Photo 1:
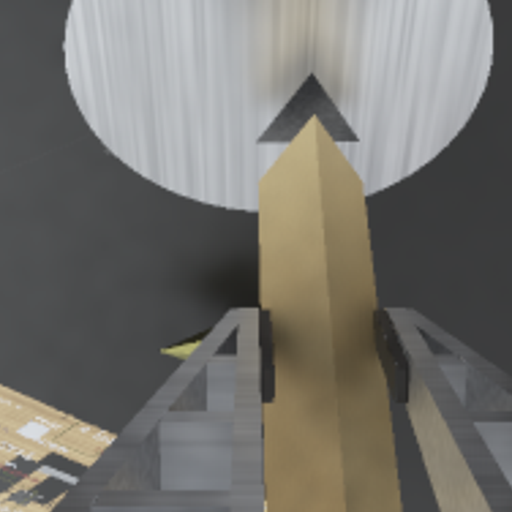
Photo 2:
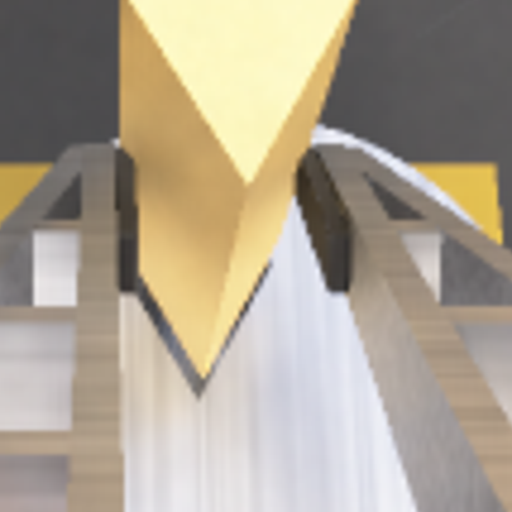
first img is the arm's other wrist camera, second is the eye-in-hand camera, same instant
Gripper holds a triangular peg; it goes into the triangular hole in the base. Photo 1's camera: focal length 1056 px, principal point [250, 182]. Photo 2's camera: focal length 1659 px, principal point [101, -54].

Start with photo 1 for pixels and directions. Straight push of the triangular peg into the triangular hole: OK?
Yes. It's lined up and straight, so slide it straight in.
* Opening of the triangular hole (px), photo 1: [309, 119]
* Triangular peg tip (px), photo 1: [311, 160]
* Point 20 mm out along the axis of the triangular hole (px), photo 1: [314, 202]
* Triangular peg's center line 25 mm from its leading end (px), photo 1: [320, 274]
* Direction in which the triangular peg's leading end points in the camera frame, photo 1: [-0.01, -0.72, 0.70]
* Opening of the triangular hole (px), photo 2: [196, 306]
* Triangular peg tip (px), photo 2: [200, 285]
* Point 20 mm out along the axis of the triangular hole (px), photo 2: [205, 264]
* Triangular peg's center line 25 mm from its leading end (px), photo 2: [211, 224]
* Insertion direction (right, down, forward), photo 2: [0.00, 0.42, 0.91]
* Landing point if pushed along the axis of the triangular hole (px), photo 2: [196, 305]
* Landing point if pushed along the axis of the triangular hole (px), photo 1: [309, 120]
